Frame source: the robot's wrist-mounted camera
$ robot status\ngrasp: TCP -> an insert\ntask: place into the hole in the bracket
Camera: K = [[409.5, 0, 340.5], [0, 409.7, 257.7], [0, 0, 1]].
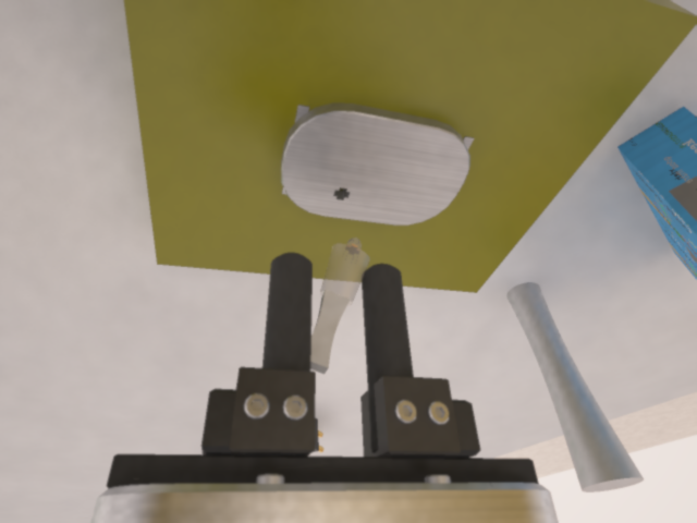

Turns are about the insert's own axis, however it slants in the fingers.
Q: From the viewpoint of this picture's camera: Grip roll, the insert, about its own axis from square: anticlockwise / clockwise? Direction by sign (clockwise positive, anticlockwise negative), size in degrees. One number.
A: -1.4
